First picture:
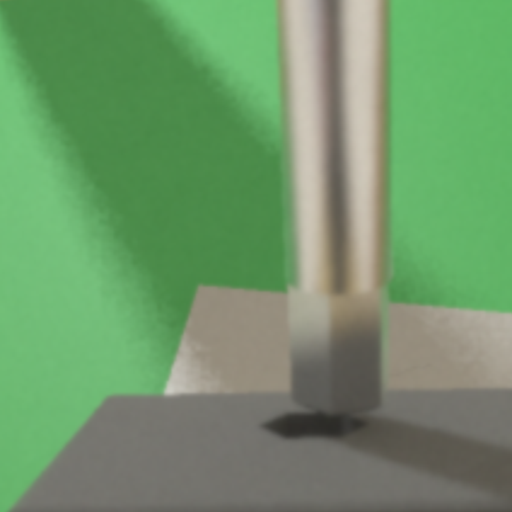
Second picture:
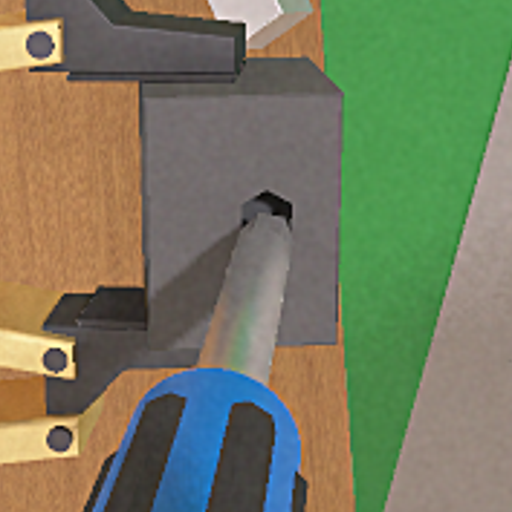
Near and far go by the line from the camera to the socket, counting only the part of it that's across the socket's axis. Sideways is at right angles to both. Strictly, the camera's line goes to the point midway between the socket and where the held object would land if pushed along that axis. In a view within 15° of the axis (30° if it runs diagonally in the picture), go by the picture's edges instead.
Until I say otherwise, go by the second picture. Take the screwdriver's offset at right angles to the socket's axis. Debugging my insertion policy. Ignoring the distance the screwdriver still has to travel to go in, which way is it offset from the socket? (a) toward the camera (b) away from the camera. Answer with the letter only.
b

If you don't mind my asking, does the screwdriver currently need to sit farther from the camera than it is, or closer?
closer

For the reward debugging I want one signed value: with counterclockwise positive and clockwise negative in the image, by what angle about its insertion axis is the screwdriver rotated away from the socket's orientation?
19°

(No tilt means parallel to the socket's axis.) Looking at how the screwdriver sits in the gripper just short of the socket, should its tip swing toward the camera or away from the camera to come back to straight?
Its tip should swing 5° toward the camera.

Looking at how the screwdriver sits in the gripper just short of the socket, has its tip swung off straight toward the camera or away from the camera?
Its tip has swung 5° away from the camera.

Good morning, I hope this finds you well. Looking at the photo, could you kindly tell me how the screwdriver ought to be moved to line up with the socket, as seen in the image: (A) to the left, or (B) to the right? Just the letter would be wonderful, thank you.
B

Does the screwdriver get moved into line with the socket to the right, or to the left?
right

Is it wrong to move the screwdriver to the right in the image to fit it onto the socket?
No

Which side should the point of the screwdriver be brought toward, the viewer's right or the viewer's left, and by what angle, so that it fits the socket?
The viewer's left, 10°

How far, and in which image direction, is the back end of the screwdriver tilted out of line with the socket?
10° to the left

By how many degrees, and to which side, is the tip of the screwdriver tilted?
10° to the right
